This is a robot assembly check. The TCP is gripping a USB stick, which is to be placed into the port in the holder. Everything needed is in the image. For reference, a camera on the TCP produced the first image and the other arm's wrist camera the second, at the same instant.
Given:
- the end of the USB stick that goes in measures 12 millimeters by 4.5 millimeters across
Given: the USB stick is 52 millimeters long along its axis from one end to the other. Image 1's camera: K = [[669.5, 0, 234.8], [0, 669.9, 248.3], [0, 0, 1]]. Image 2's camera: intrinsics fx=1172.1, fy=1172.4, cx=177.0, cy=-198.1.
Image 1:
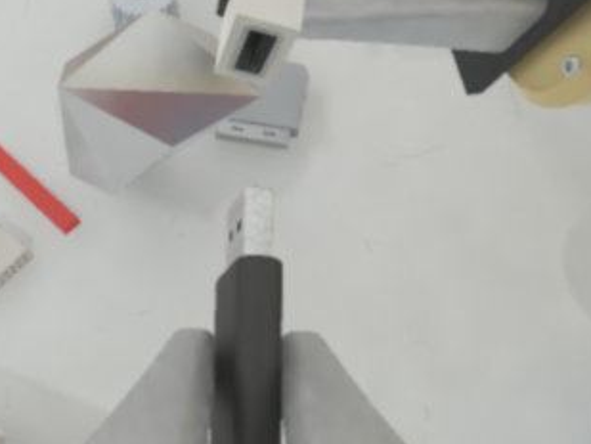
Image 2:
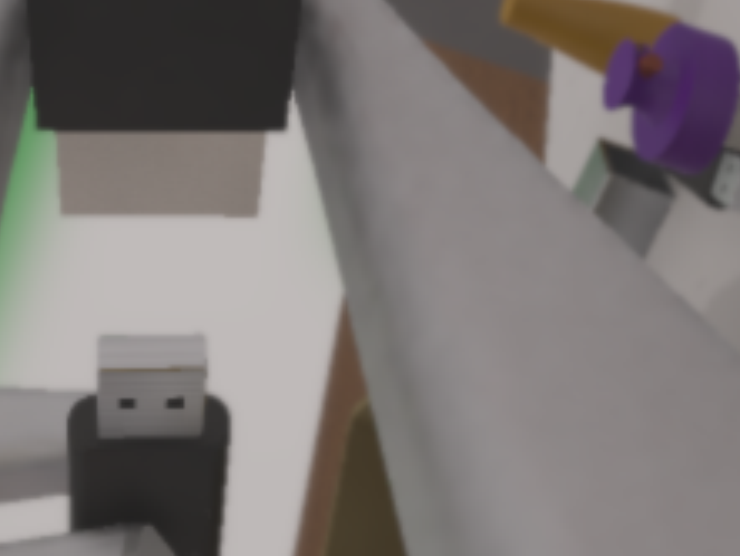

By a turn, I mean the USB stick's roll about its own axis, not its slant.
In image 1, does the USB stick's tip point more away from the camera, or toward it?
Away
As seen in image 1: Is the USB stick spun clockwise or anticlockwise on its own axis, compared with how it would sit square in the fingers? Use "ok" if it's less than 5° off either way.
Clockwise
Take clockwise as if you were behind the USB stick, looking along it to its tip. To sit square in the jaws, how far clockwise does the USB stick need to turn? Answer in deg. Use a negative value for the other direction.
-15.0
